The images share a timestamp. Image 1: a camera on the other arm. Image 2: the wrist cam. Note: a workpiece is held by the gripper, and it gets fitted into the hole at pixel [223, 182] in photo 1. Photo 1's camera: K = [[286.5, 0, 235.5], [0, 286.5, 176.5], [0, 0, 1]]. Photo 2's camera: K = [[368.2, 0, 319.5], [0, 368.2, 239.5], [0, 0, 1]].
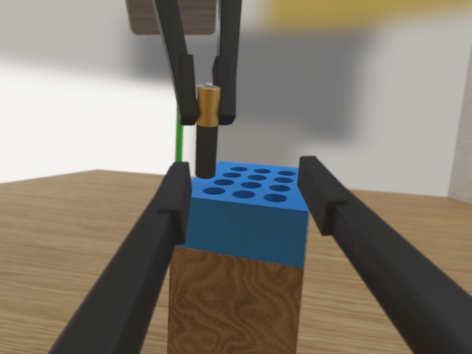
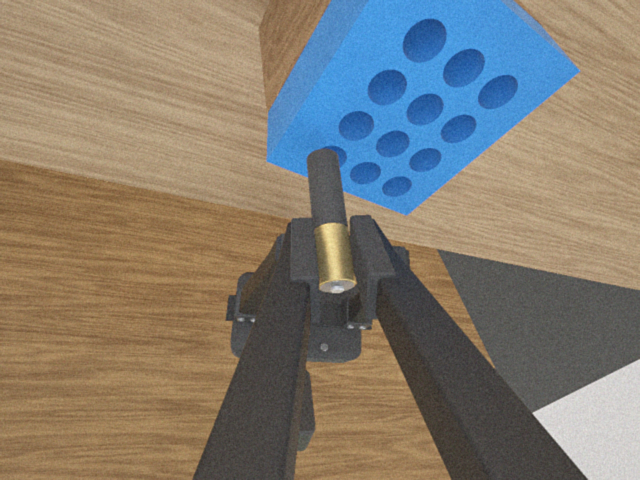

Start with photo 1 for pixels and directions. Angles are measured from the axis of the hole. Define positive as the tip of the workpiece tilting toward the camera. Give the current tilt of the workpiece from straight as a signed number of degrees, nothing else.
-9
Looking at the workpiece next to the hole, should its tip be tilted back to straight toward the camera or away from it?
Its tip should be tilted back toward the camera.
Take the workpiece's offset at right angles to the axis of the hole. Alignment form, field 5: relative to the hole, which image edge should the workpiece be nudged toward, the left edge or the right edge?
Right edge
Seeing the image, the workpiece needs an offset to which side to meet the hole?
The right
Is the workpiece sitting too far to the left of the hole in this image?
Yes
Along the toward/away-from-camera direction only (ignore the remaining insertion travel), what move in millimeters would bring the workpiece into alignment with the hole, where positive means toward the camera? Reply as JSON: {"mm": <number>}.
{"mm": -9}
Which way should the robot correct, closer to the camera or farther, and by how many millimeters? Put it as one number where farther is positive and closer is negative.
+9 mm
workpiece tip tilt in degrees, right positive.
-3
